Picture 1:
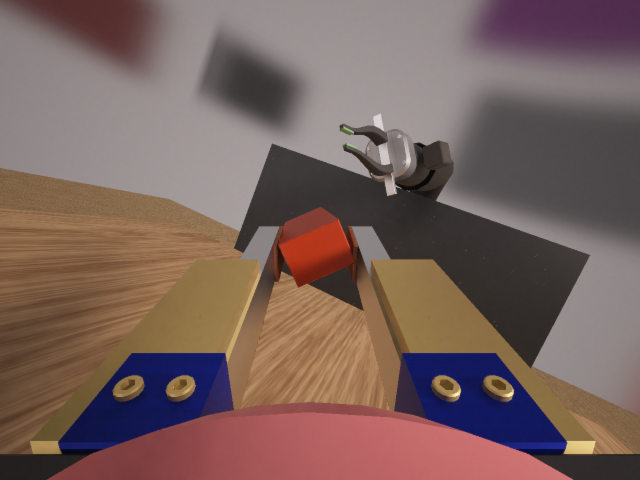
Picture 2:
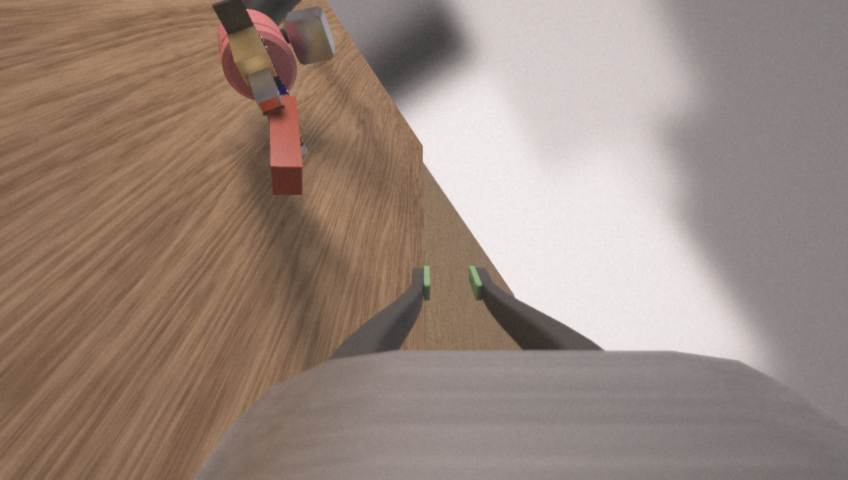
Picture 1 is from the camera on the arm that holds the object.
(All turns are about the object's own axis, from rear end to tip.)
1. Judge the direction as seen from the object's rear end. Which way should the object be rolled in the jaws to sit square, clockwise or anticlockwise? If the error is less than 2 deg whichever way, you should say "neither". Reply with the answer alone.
Clockwise
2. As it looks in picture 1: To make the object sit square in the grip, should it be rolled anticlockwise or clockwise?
Clockwise
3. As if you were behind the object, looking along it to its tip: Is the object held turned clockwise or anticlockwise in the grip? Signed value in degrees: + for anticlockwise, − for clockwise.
23
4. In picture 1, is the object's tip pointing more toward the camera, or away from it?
Away
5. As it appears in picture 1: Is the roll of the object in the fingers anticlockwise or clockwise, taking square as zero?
Anticlockwise
